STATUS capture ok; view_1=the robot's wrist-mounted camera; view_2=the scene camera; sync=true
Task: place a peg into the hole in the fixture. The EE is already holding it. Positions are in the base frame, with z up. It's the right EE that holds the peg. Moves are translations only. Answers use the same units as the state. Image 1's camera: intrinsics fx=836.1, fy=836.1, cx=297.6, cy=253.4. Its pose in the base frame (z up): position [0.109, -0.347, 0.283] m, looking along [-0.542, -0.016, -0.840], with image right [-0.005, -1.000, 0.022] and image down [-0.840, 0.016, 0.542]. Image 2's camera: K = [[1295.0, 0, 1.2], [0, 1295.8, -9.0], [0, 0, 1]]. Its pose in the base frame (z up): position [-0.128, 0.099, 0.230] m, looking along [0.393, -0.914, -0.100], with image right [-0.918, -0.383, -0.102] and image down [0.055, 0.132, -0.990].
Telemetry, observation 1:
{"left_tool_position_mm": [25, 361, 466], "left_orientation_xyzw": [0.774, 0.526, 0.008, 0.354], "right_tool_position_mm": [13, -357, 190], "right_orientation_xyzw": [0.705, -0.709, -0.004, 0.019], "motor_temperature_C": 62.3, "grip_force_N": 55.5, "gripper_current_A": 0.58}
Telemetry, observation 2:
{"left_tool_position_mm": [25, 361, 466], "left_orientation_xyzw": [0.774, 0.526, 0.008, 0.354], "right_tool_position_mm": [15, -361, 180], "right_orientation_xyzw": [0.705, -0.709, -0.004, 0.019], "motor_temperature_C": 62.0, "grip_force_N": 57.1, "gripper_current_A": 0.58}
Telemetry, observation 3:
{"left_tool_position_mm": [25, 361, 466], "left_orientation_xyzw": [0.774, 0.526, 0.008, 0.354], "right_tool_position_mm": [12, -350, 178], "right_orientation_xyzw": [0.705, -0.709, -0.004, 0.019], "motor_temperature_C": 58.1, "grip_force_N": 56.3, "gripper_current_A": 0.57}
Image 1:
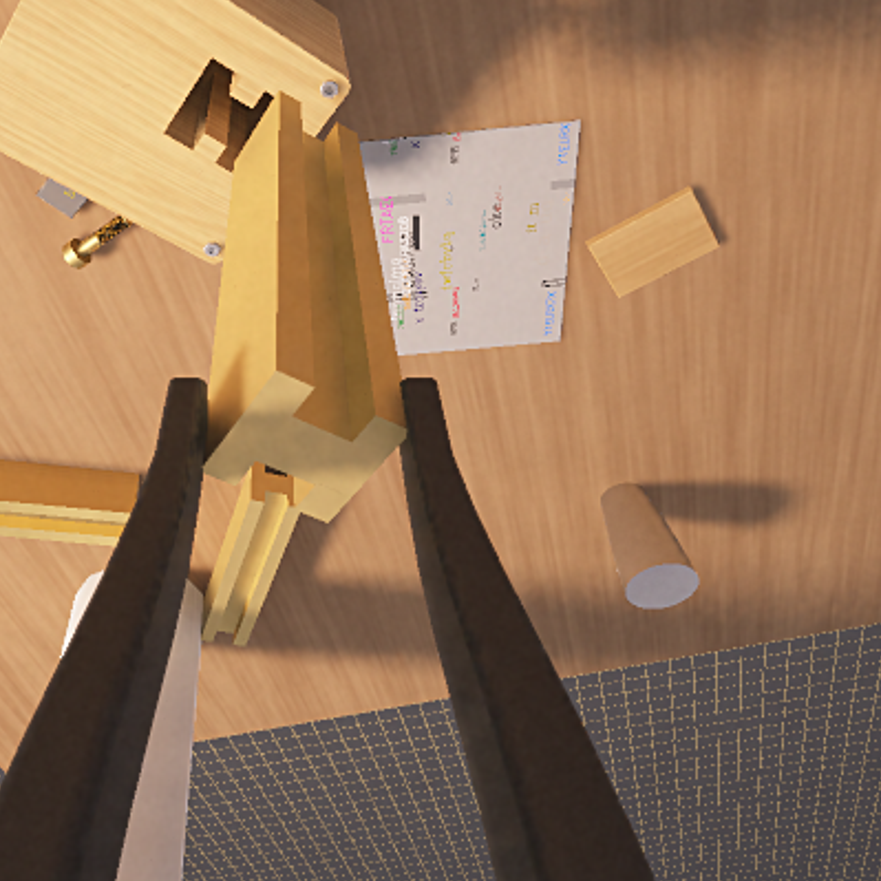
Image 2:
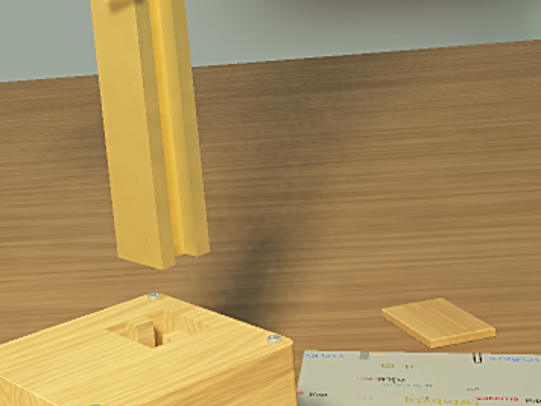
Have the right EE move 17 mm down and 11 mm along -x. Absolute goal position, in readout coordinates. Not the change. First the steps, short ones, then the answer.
Now at [12, -350, 178]
Move by [-11, 0, -17]
x: 12 - 11 = 1
y: -350 + 0 = -350
z: 178 - 17 = 161
Final answer: [1, -350, 161]
